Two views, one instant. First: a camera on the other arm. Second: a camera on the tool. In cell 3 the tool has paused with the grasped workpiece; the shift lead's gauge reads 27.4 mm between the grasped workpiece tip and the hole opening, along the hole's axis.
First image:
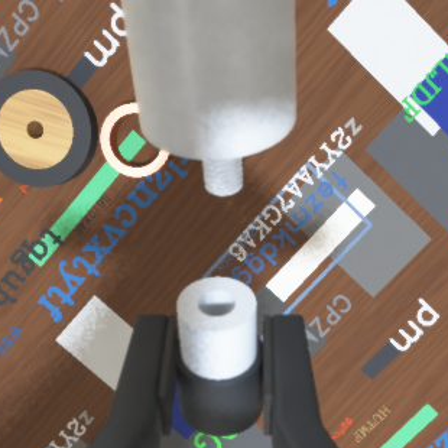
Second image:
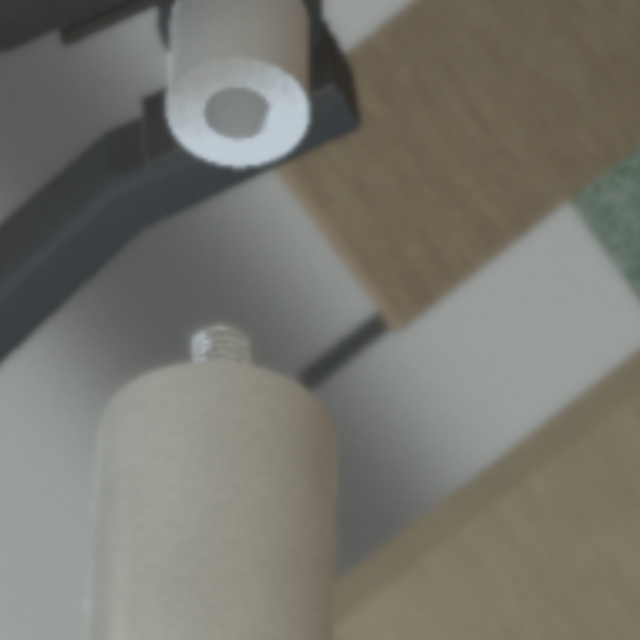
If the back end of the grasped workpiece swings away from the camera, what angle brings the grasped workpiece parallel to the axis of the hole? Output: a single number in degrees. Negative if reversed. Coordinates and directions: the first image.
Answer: 0
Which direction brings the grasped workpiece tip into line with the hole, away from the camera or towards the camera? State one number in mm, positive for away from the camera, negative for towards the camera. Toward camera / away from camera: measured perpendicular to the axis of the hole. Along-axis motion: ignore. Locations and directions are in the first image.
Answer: +3
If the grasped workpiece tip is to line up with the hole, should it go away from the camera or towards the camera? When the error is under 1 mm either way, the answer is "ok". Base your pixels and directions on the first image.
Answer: Away
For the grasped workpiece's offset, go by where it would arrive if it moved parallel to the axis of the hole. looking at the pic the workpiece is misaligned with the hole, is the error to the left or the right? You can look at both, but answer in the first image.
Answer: to the right
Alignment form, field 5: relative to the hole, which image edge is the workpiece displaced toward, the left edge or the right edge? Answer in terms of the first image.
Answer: Right edge
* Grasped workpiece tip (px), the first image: (223, 185)
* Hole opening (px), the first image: (216, 303)
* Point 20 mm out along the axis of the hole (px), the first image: (211, 214)
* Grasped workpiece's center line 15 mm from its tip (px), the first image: (216, 95)
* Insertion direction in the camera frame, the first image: [0.00, 0.67, 0.74]
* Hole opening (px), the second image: (238, 113)
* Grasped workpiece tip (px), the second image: (221, 344)
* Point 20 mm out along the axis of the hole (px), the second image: (235, 264)
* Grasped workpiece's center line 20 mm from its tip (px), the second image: (214, 511)
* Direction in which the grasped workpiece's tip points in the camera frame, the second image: [0.01, -0.88, 0.48]
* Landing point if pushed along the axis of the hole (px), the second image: (226, 136)
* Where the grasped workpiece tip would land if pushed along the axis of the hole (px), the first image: (228, 312)
